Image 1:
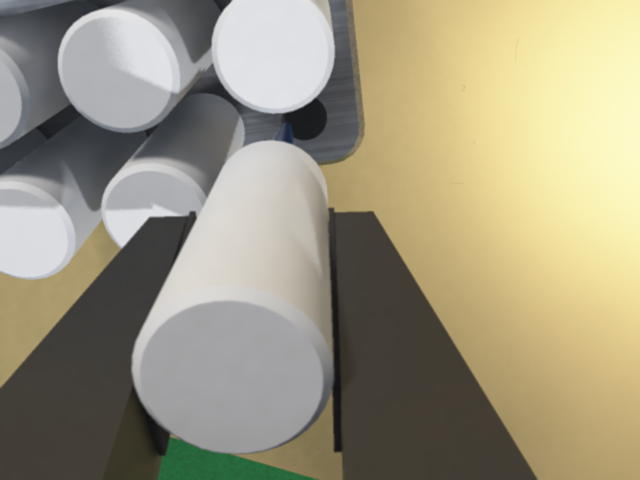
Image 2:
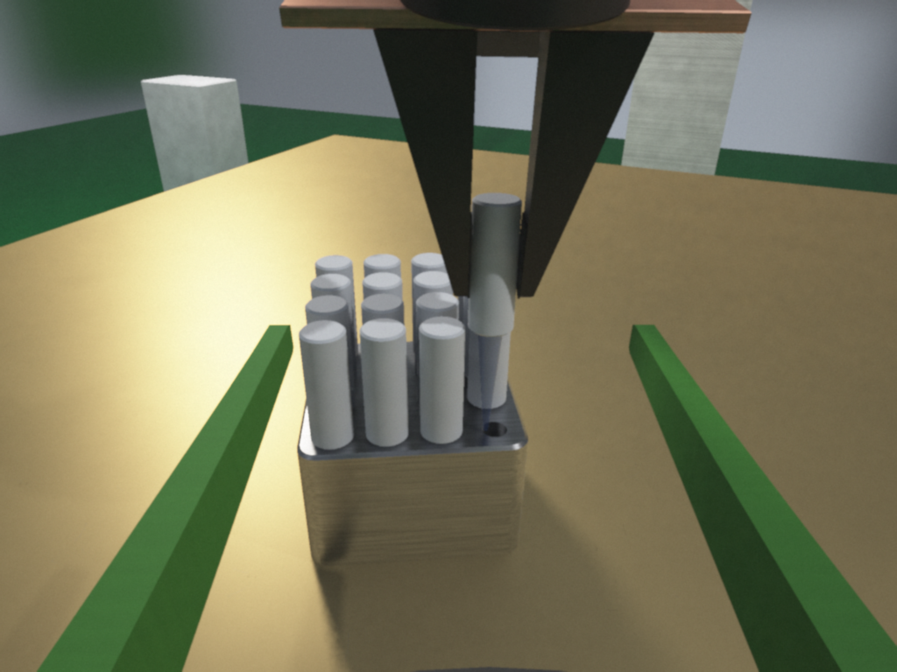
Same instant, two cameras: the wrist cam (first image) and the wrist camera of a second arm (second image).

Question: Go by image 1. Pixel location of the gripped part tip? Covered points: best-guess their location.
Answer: [286, 126]
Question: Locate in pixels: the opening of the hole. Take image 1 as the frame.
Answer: [303, 117]
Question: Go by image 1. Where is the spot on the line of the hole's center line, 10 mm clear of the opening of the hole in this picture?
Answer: [302, 128]
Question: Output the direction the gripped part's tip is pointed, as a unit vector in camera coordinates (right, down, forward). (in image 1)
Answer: [0.00, -0.39, 0.92]
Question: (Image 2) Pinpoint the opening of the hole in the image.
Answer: [494, 429]
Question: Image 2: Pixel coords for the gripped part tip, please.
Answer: [485, 429]
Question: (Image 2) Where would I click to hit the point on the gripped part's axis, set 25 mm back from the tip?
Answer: [487, 382]
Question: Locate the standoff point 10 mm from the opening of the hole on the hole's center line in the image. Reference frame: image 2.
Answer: [495, 411]
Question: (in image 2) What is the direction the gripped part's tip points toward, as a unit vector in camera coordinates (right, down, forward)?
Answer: [-0.02, 0.90, 0.44]
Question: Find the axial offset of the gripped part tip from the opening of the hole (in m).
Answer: 0.0013
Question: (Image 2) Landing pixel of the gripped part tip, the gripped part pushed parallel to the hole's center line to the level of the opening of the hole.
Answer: [485, 431]
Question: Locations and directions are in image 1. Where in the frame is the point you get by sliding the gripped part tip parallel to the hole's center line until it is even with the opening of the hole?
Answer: [286, 125]
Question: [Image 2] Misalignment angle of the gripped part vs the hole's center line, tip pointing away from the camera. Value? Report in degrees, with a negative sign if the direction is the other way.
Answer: -3
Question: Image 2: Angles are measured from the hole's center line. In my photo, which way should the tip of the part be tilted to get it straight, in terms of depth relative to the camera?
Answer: Away from the camera
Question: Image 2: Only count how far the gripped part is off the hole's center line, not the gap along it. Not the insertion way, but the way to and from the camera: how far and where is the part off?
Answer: 2.2 mm too close to the camera
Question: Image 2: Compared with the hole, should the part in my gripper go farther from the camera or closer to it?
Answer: It should go farther from the camera.
